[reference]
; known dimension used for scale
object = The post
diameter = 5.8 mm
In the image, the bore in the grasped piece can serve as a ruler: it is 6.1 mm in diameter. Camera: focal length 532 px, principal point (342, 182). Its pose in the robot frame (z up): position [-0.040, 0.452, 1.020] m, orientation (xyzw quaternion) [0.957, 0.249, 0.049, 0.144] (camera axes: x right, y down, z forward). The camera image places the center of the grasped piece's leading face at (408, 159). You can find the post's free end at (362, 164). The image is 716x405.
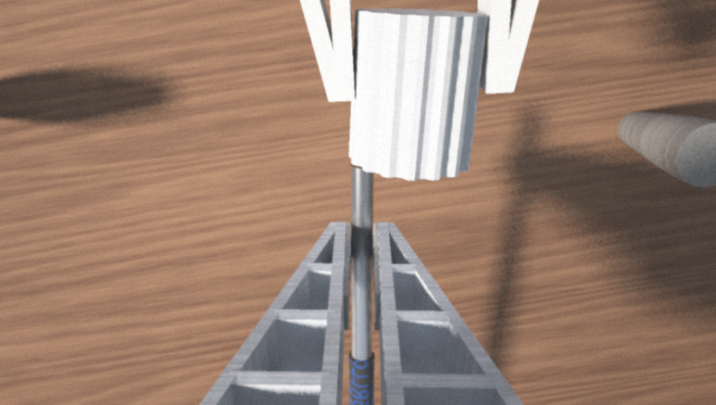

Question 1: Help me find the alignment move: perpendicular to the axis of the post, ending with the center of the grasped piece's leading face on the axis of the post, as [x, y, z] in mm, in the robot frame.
[-4.9, 1.0, -51.5]
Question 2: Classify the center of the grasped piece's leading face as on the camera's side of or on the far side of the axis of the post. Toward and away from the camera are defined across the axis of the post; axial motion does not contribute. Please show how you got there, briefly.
Leading end at (408, 159), post at (362, 164)
Gap along the axis ≈ 18.7 mm
Pushed straight on, it lands at (404, 272)
Its miss has a component of 101.9 px towards the camera
Scale that way ≈ 2.0 px/mm
Offset = 101.9 / 2.0 = 51.0 mm
Final answer: camera's side
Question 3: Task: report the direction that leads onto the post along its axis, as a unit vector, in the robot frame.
[0.50, -0.86, -0.06]
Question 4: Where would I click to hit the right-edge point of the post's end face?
(373, 164)
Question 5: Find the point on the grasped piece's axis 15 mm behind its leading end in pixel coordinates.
(417, 53)
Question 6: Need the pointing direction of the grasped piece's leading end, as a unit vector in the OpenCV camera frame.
[-0.03, 0.93, 0.36]
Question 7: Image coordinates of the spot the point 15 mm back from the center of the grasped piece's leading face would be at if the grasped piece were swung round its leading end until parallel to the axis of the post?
(412, 53)
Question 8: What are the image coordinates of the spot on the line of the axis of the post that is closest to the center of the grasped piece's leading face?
(362, 89)
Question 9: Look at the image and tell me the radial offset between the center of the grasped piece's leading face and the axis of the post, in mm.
51.8
